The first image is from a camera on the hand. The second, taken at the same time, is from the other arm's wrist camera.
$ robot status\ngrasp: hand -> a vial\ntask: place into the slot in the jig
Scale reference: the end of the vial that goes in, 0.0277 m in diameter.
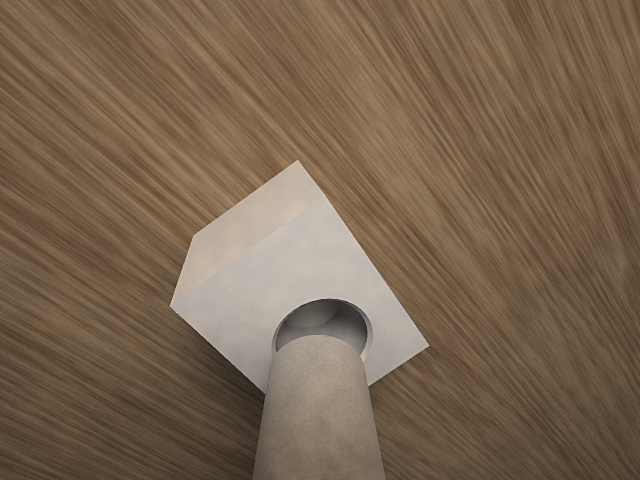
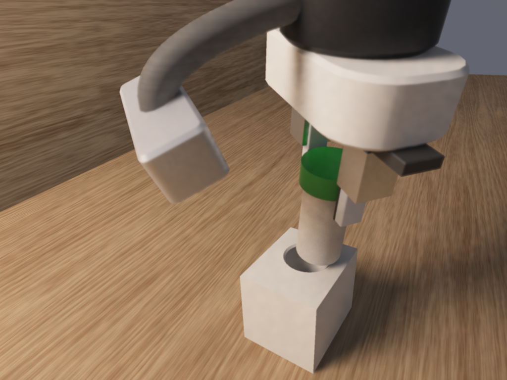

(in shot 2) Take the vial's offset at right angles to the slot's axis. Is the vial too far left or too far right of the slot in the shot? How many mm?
Right, 6.4 mm
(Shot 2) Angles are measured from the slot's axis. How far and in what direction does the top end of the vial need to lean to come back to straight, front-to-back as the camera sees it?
9° away from the camera
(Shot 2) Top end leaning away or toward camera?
toward
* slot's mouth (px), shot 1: [323, 343]
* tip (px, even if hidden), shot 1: [317, 372]
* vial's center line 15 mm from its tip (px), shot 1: [317, 413]
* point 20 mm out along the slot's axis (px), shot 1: [339, 393]
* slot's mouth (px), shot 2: [307, 256]
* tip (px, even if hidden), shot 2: [318, 249]
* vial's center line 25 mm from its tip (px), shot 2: [323, 220]
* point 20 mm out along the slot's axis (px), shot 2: [308, 230]
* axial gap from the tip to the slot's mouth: 5.3 mm
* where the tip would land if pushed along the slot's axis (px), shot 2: [317, 256]
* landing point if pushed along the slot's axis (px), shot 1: [313, 360]
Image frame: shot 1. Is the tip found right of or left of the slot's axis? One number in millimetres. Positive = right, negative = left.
-4.1
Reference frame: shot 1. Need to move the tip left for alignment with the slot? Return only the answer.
no
